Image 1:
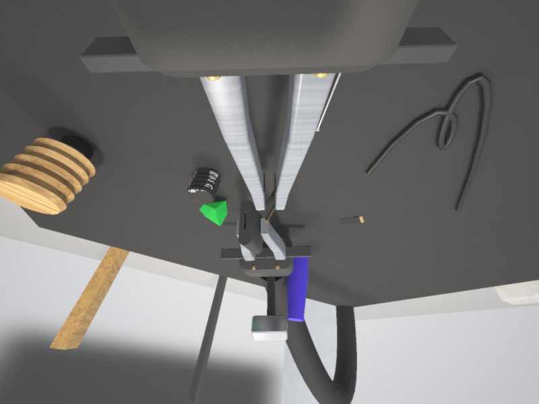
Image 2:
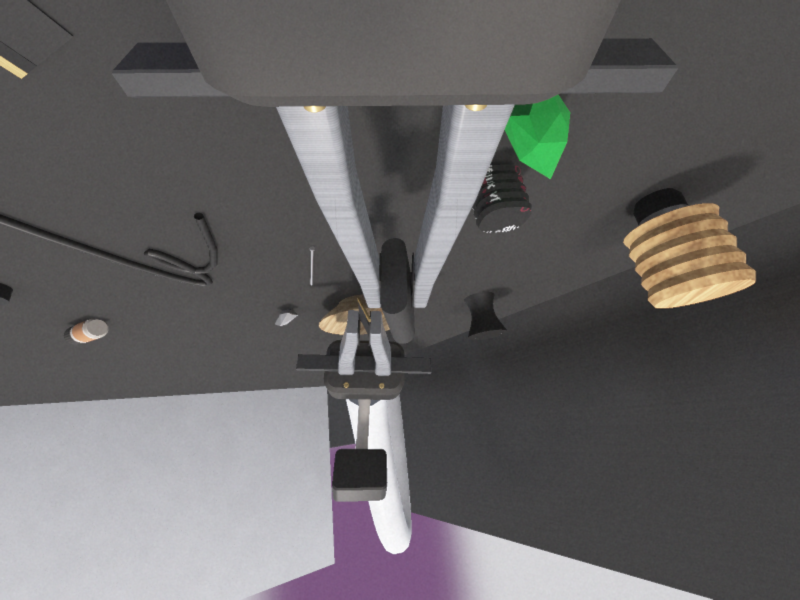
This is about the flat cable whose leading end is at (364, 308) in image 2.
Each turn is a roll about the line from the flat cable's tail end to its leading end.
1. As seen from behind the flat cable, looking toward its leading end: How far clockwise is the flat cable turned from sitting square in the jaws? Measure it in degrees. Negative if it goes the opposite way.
28

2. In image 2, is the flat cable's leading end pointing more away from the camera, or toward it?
Toward

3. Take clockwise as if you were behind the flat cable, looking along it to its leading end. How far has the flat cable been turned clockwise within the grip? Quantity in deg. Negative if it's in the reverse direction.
28
